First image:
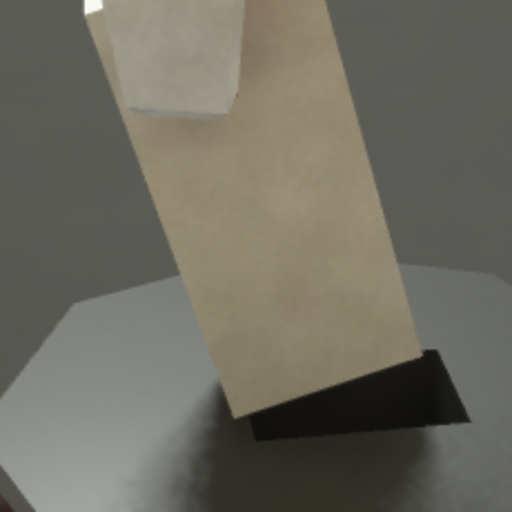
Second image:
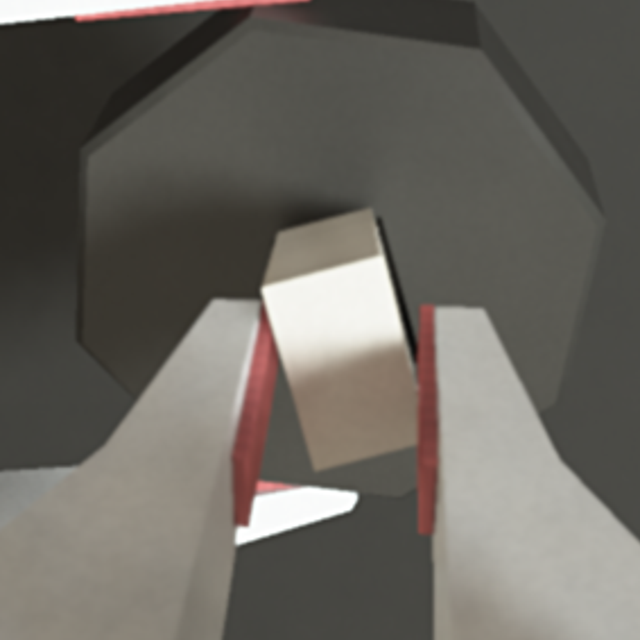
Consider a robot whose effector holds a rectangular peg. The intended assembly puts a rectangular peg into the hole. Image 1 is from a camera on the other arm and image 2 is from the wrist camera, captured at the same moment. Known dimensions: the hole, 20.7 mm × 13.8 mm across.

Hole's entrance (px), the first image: (351, 392)
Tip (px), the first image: (319, 362)
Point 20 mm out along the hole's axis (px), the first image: (356, 201)
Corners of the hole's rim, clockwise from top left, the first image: (237, 364), (437, 349), (471, 422), (255, 441)
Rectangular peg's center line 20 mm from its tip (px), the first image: (255, 165)
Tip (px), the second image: (344, 293)
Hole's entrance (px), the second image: (348, 303)
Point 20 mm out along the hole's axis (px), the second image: (341, 387)
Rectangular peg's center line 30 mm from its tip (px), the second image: (346, 348)
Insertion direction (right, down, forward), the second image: [0.01, -0.50, 0.86]
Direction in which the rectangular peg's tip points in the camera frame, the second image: [-0.05, -0.23, 0.97]
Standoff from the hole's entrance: 3.5 mm
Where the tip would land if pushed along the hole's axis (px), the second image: (345, 280)
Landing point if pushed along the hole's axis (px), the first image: (319, 392)
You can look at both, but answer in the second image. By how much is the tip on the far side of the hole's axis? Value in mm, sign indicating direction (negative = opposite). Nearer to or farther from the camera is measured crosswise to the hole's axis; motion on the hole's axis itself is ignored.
-3.1
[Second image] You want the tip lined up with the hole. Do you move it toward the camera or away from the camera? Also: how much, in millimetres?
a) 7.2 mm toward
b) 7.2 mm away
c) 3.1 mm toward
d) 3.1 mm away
d
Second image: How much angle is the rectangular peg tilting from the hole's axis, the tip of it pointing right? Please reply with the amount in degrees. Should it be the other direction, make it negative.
-1
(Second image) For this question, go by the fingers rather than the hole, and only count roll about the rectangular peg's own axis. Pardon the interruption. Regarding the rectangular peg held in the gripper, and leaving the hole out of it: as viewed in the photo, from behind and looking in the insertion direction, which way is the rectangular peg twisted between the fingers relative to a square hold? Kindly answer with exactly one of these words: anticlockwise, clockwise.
anticlockwise
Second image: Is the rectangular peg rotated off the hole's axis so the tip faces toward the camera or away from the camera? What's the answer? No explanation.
Away
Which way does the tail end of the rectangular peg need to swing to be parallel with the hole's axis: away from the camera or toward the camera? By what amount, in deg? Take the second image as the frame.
Away, 17 degrees
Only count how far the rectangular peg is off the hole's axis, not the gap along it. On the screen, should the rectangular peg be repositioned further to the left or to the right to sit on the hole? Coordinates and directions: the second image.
It should be repositioned further to the right.
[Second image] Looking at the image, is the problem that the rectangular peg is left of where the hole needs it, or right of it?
It's left of it.
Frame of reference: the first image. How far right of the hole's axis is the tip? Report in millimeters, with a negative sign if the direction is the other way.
-3.1
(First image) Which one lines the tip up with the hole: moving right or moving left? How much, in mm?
Right, 3.1 mm
